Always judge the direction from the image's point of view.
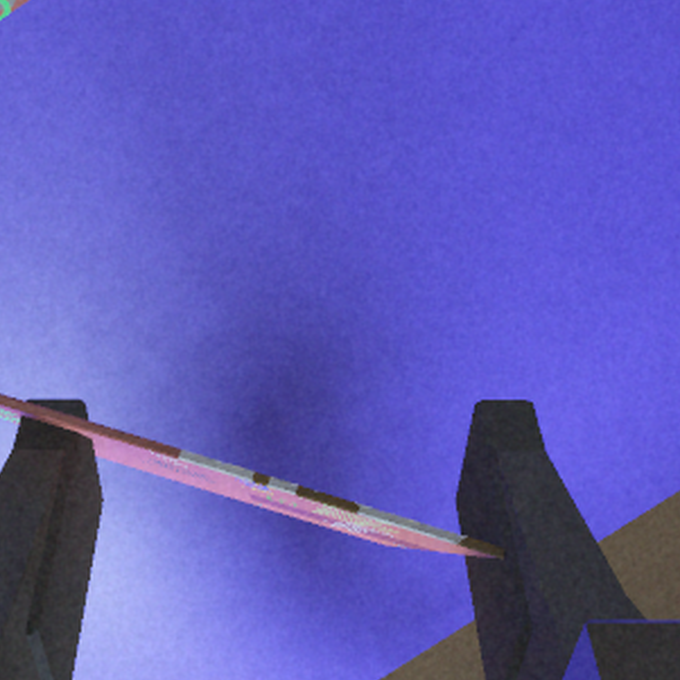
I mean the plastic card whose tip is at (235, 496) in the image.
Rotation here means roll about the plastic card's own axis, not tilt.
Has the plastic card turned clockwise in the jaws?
Yes
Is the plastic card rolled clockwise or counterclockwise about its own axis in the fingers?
Clockwise
